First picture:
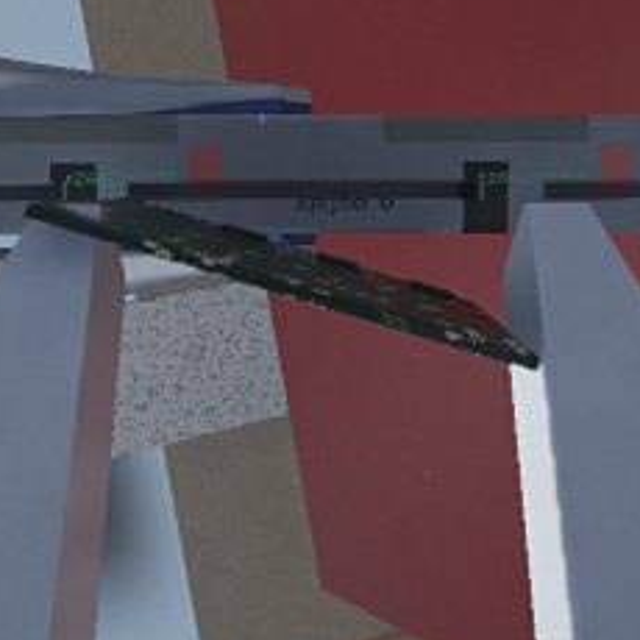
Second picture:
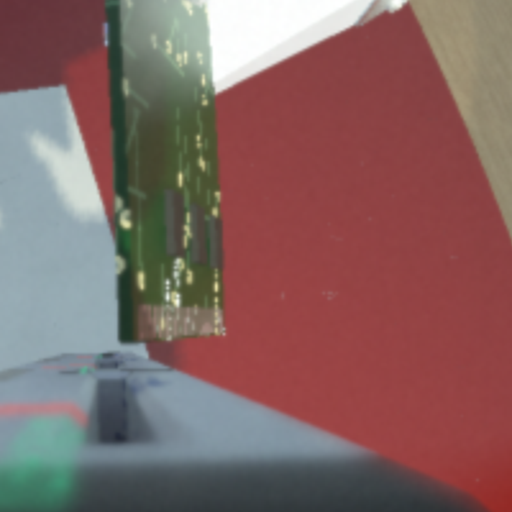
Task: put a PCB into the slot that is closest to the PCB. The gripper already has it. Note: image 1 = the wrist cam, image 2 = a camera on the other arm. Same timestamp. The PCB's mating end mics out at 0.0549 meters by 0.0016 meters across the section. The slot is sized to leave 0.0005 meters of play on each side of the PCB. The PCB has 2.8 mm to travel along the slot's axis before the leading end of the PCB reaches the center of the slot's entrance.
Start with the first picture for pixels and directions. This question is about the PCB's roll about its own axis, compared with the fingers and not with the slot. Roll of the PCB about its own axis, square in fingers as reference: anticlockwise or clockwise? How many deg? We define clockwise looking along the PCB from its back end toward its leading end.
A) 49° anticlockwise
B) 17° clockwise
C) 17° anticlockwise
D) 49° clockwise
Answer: B
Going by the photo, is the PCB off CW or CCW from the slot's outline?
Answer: It's off 17° CW.
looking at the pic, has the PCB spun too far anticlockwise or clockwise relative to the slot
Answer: clockwise
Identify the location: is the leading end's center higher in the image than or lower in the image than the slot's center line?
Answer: lower
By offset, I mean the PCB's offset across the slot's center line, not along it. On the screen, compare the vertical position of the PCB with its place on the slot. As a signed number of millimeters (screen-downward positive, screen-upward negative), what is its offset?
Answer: +10 mm
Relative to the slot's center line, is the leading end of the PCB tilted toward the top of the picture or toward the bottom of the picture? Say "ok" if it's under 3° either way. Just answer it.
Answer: ok
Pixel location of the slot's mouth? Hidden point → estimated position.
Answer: (304, 191)
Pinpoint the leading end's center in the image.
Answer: (301, 253)
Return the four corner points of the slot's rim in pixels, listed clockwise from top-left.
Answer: (127, 183), (480, 182), (480, 198), (127, 199)
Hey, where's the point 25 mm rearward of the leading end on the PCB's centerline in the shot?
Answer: (295, 264)
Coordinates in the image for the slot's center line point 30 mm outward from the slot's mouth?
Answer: (302, 191)
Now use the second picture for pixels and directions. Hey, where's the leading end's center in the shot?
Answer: (183, 338)
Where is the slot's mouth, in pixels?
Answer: (109, 361)
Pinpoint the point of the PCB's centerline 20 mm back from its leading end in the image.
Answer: (178, 185)
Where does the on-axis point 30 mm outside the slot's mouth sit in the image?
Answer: (101, 134)
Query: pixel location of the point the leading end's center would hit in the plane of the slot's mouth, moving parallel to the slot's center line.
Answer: (184, 359)
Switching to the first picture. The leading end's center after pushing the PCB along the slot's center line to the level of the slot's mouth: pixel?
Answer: (301, 252)
